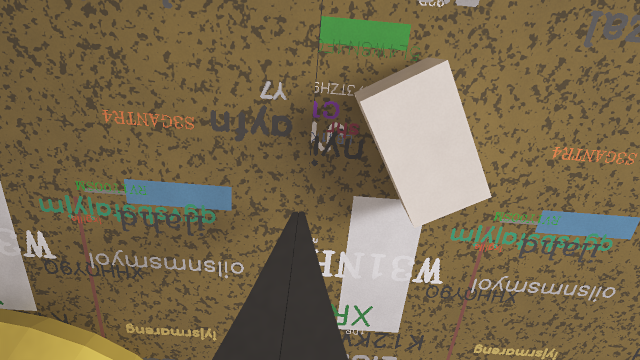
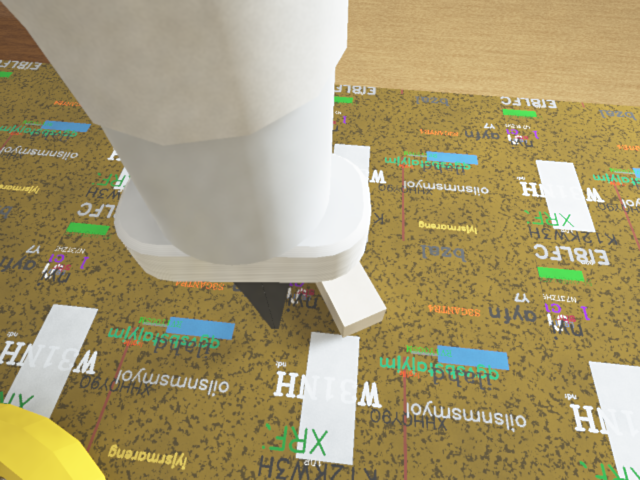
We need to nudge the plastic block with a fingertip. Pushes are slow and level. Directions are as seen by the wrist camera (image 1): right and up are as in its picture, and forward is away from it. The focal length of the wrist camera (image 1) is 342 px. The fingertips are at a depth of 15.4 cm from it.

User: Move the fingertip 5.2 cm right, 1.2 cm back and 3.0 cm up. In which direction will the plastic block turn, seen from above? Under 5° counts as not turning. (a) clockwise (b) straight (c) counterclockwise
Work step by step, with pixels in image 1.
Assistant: The push goes from (298, 215) to (420, 146).
In image 1, it goes mostly right.
The center of mass is at (420, 143).
The push's line passes through the center of mass.
Pushing right, through the center of mass, slides it with almost no turn.
Answer: b

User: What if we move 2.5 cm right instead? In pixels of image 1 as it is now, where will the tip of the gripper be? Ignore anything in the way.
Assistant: (355, 215)
